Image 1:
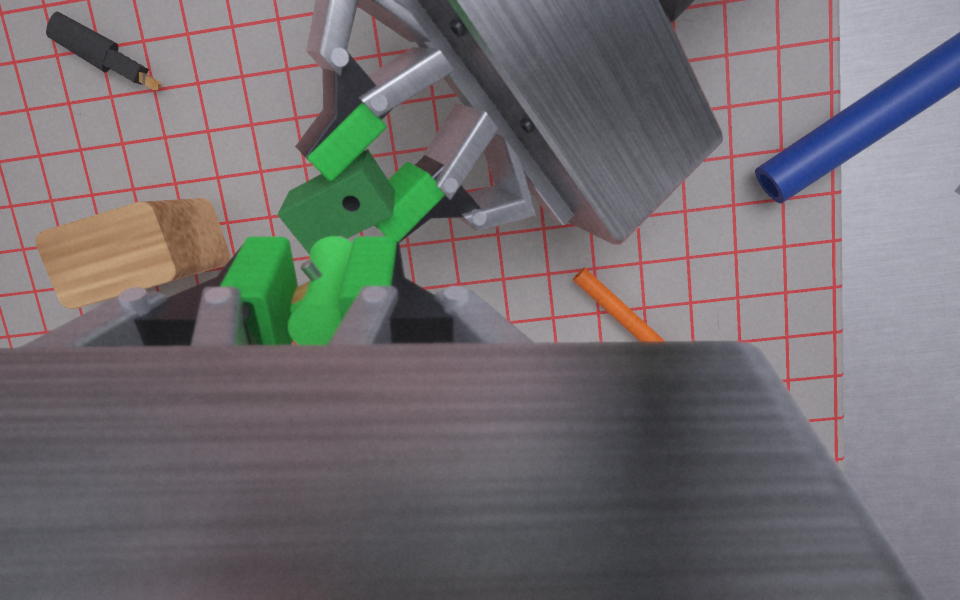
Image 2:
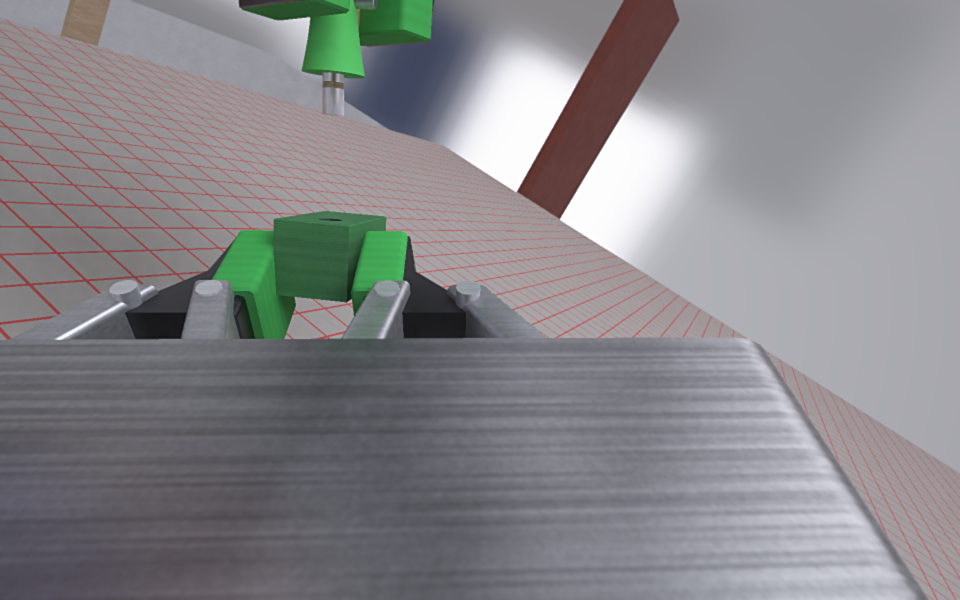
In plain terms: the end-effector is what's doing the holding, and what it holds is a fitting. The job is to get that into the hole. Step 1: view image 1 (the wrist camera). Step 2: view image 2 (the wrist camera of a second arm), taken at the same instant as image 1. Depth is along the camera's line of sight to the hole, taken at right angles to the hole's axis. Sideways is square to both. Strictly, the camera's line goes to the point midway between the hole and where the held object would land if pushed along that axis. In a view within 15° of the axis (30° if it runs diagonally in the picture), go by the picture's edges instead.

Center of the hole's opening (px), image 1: (351, 203)
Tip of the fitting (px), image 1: (340, 242)
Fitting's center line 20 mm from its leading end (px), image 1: (329, 286)
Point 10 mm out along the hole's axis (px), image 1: (346, 220)
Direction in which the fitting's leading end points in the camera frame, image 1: [-0.08, -0.57, 0.82]
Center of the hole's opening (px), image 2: (330, 219)
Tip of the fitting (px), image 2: (332, 115)
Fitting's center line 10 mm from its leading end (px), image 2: (333, 64)
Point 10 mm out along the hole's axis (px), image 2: (331, 172)
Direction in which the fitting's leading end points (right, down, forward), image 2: [-0.08, 0.97, 0.24]
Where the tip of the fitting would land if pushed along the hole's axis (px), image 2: (330, 219)
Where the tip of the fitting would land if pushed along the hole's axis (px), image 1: (351, 204)
